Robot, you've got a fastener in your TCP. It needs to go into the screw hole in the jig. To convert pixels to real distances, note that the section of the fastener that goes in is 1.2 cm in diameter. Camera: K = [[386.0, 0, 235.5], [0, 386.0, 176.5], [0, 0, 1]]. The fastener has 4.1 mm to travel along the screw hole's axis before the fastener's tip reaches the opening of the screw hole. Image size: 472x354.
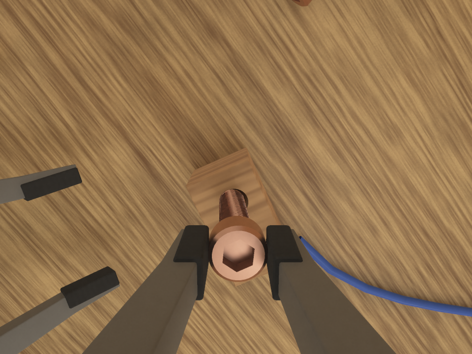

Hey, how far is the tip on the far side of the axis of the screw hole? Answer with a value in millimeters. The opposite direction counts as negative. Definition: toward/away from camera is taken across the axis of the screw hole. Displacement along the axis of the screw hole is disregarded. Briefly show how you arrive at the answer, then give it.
Tip at (231, 201), screw hole at (234, 202)
Gap along the axis ≈ 4.1 mm
Pushed straight in, it lands at (231, 198)
Its miss has a component of 3.5 px closer to the camera
Scale that way ≈ 2.04 px/mm
Offset = 3.5 / 2.04 = 1.7 mm
Final answer: -1.7
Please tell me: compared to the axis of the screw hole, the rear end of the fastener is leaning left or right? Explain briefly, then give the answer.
Tip at (231, 201)
50 mm back along its center line: (236, 242)
If it were straight, that would be at (230, 244)
The difference has a component of 6.5 px right
At about 3.01 px/mm, that's 6.5 / 3.01 = 2.2 mm
Its rear end leans asin(2.2 / 50) = 3° that way, so its tip points left
Final answer: right
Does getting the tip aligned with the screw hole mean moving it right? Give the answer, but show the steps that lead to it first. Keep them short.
Tip at (231, 201), screw hole at (234, 202)
Gap along the axis ≈ 4.1 mm
Pushed straight in, it lands at (231, 198)
Its miss has a component of 2.5 px left
Scale that way ≈ 2.13 px/mm
Offset = 2.5 / 2.13 = 1.2 mm
Final answer: yes
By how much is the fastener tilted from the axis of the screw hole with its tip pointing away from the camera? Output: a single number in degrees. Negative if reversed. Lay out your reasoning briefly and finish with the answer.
Tip at (231, 201)
50 mm back along its center line: (236, 242)
If it were straight, that would be at (230, 244)
The difference has a component of 1.9 px closer to the camera
At about 2.81 px/mm, that's 1.9 / 2.81 = 0.7 mm
Its rear end leans asin(0.7 / 50) = 1° that way, so its tip points farther from the camera
Final answer: 1
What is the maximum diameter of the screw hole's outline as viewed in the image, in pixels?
28
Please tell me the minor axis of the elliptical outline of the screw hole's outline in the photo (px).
27
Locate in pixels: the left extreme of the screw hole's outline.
(220, 202)
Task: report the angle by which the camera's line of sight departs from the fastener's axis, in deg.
16
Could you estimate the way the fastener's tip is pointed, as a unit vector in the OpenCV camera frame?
[-0.04, -0.21, 0.98]
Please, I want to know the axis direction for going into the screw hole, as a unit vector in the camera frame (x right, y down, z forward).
[0.00, -0.22, 0.97]
